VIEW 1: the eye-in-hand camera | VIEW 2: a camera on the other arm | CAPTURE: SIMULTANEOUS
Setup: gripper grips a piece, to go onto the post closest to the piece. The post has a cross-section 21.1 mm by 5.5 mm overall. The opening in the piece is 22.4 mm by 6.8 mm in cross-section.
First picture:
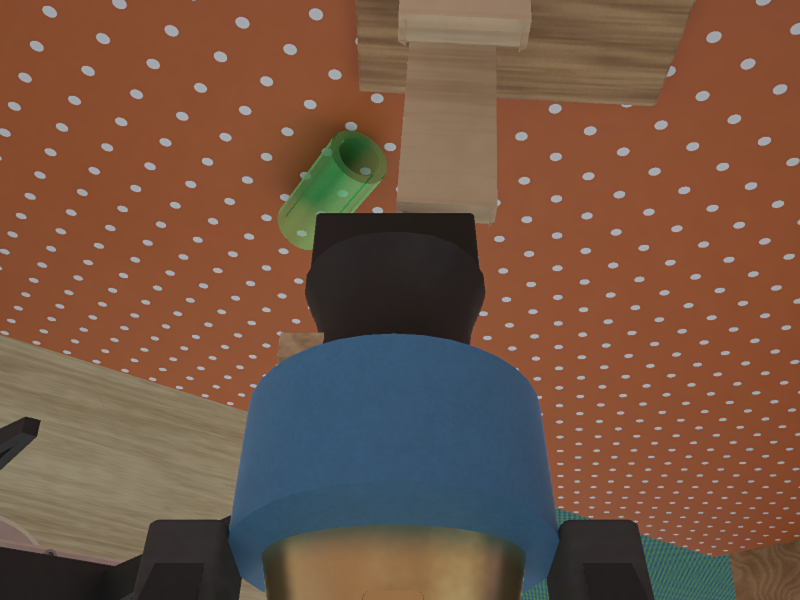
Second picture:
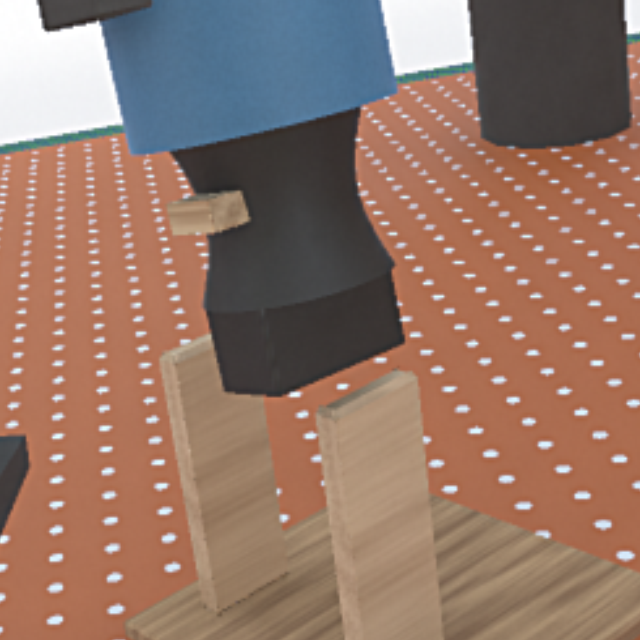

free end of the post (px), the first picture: (445, 217)
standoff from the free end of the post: 8 mm
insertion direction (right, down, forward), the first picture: [0.06, -0.84, 0.54]
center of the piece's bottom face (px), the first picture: (395, 241)
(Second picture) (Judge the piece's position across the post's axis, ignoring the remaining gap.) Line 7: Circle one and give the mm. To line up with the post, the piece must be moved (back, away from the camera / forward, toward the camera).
Back, away from the camera, 6 mm
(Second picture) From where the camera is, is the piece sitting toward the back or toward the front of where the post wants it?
front
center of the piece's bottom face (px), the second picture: (315, 367)
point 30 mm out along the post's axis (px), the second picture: (348, 233)
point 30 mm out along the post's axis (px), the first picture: (441, 341)
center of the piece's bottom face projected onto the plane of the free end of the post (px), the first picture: (397, 210)
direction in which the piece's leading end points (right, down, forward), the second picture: [0.23, 0.95, 0.21]
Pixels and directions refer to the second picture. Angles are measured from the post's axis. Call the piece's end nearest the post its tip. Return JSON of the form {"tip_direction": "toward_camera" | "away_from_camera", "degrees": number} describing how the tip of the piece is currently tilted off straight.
{"tip_direction": "toward_camera", "degrees": 10}
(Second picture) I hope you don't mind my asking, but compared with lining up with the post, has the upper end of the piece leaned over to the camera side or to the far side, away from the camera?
Far side
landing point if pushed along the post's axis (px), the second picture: (321, 408)
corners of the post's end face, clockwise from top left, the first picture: (396, 206), (496, 212), (493, 227), (396, 222)
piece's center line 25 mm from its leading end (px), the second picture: (286, 230)
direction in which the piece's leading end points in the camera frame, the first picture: [0.00, -0.73, 0.68]
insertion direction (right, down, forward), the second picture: [0.16, 0.90, 0.39]
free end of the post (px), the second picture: (366, 389)
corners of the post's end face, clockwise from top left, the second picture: (315, 407), (395, 365), (415, 371), (335, 413)
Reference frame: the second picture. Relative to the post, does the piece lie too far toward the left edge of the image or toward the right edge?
It lies too far toward the left edge.
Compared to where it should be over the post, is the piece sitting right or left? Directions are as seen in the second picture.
left
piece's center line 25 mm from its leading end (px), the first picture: (395, 334)
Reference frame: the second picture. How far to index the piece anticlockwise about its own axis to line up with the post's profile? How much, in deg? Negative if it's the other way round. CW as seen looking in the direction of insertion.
-1
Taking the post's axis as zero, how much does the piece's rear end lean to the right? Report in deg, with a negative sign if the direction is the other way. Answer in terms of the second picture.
-5
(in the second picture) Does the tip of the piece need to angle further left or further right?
Further left
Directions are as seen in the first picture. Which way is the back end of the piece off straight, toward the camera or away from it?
Toward the camera, by 11°.
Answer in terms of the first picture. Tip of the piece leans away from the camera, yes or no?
Yes
